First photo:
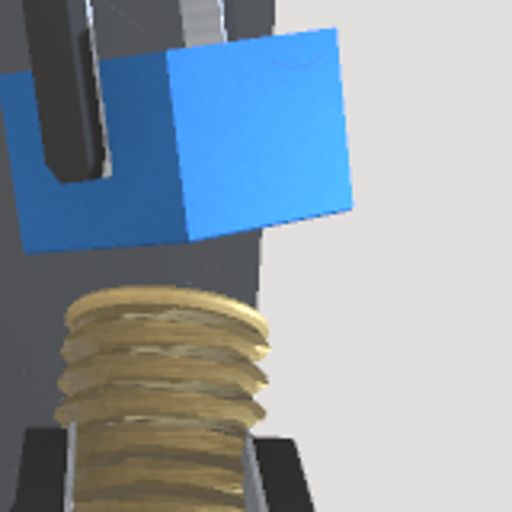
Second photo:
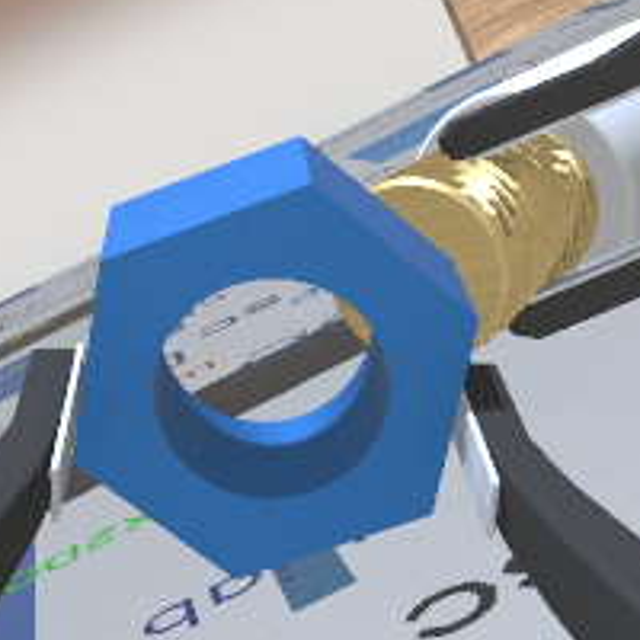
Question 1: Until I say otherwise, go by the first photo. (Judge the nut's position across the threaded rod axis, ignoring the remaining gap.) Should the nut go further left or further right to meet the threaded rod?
left

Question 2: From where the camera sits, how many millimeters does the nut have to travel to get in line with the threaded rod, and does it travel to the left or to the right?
1.1 mm, to the left

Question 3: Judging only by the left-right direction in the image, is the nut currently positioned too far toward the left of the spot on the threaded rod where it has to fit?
No

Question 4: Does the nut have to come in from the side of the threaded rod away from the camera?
Yes

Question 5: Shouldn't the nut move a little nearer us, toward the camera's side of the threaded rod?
Yes

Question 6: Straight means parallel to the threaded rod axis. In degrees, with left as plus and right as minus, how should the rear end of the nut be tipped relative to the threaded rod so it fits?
-12°

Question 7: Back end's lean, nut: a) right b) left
b

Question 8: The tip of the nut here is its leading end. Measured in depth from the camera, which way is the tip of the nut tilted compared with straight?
Away from the camera

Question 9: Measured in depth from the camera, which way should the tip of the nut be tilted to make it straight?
Toward the camera

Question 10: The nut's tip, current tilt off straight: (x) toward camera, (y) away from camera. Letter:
y
